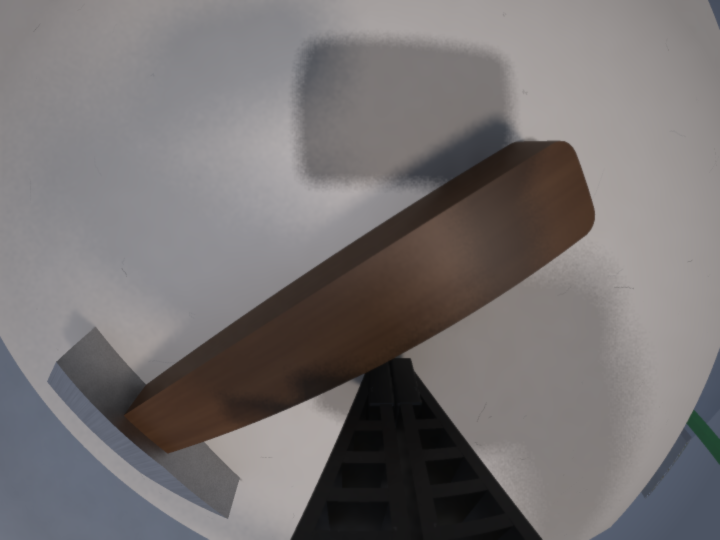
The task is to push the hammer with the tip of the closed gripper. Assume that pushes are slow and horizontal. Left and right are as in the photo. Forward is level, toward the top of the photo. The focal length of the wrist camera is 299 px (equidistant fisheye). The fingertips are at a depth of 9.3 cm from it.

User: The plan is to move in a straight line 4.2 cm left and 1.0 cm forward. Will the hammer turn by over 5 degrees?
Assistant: Yes.

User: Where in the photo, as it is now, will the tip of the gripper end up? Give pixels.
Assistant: (255, 351)

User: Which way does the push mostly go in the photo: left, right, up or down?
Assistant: left

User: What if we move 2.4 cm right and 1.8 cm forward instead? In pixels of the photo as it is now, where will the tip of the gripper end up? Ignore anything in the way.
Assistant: (465, 331)

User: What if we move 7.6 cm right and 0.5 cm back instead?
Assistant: (569, 367)

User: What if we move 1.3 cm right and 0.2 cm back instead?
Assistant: (425, 380)
